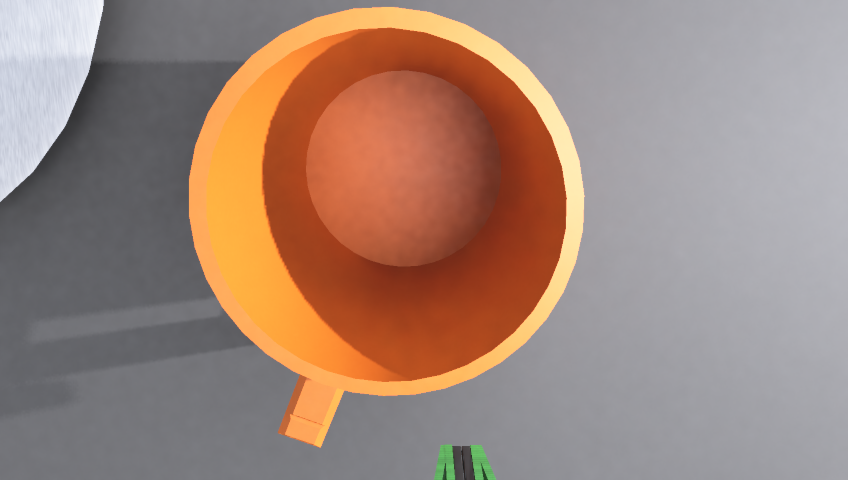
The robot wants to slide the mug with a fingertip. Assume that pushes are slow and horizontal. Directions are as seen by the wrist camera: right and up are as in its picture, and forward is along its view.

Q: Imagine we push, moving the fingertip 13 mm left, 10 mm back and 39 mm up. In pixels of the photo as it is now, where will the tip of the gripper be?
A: (409, 311)

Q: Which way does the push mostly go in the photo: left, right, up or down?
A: up

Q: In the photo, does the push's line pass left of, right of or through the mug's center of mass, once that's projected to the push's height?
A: Through it

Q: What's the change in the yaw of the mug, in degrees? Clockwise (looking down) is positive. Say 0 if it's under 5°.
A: 0

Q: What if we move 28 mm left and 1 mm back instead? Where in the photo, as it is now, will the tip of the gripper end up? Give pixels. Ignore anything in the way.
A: (348, 461)

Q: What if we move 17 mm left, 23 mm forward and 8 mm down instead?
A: (398, 448)
